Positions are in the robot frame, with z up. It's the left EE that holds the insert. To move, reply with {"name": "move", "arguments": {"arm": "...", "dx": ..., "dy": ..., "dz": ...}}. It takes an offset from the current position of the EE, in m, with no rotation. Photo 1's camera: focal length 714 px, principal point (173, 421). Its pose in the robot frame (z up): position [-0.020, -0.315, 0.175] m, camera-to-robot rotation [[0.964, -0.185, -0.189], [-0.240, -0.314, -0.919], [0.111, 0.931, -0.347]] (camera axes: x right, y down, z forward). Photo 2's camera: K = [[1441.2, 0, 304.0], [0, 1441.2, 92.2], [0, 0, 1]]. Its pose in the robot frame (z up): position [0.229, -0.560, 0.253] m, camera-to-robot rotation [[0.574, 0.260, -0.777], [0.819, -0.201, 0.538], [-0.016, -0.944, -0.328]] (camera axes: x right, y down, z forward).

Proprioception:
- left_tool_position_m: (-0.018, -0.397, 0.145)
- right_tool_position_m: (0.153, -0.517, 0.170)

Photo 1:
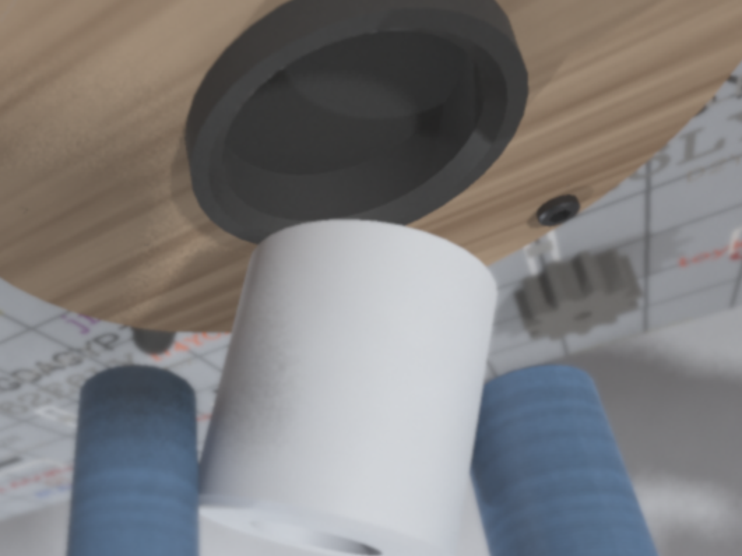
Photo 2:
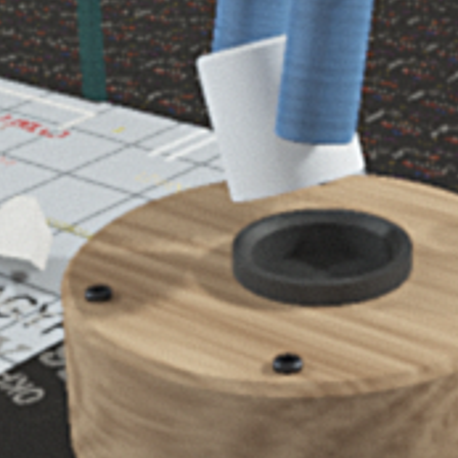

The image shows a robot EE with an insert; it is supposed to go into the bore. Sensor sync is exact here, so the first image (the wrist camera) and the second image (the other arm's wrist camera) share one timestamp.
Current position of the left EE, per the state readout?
(-0.018, -0.397, 0.145)
